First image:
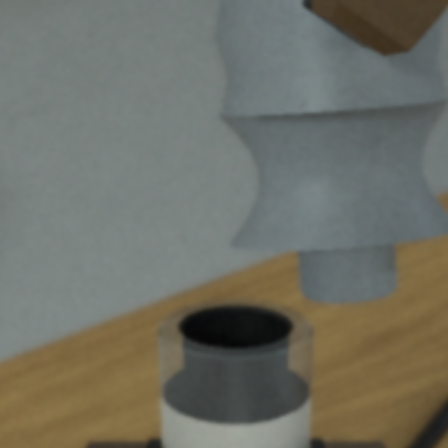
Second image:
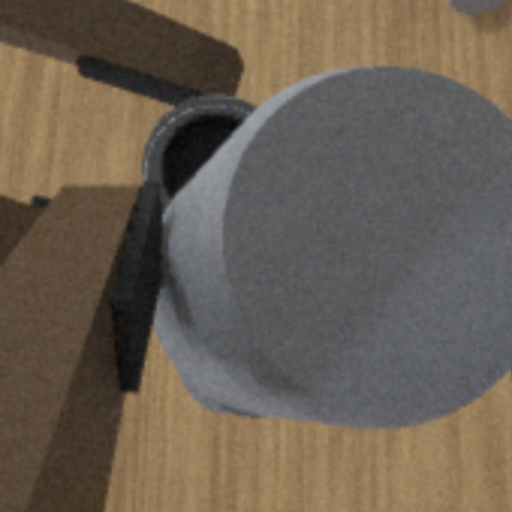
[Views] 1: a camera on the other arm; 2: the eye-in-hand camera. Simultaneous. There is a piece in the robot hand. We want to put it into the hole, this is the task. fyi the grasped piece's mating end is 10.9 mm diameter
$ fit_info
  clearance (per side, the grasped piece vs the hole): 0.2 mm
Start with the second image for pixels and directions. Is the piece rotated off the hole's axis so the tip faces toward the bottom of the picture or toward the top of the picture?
Down
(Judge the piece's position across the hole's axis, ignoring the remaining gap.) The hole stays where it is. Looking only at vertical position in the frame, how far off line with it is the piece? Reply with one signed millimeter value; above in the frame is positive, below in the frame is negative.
-14.0 mm
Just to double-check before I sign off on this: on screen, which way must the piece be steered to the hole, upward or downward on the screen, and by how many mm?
Upward, 14.0 mm
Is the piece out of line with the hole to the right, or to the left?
right
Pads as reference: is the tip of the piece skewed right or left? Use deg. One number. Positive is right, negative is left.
-13.7
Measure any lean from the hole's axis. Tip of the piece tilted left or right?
Left
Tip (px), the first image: [349, 291]
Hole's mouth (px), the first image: [235, 325]
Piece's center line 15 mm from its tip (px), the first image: [339, 157]
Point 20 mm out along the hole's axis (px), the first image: [235, 138]
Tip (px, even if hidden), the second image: [240, 296]
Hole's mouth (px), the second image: [216, 167]
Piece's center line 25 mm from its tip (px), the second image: [289, 278]
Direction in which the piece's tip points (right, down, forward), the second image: [-0.23, 0.26, 0.94]
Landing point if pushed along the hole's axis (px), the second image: [240, 296]
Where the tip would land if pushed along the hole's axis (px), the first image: [348, 303]
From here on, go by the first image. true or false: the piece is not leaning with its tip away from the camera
true
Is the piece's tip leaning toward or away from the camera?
It's leaning toward the camera.
